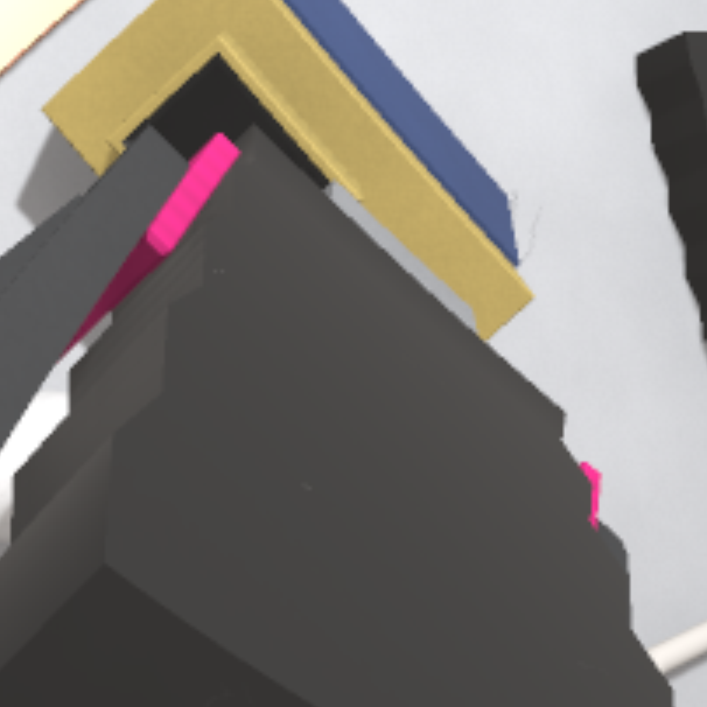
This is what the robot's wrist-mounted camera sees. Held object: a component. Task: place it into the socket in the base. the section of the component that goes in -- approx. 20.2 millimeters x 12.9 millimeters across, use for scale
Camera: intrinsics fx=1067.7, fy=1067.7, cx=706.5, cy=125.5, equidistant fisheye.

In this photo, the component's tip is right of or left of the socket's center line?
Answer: right

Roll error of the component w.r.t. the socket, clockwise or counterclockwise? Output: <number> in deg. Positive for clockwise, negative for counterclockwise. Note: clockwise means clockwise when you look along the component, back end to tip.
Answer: -3.8

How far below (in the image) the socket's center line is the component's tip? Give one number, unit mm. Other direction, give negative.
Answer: 10.0

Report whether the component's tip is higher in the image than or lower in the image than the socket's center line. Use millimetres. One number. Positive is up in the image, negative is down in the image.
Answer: -10.0

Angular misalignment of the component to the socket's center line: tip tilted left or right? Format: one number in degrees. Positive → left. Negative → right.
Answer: -4.6

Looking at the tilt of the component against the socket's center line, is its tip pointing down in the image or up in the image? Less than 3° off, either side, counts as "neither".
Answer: up

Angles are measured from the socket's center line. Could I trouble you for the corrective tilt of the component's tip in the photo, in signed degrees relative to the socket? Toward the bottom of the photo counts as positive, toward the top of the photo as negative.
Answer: +4.8°

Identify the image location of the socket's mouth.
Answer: (233, 171)

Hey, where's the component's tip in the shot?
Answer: (361, 283)

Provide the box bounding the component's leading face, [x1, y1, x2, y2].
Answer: [255, 181, 466, 378]

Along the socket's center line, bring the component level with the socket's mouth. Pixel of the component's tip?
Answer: (354, 247)
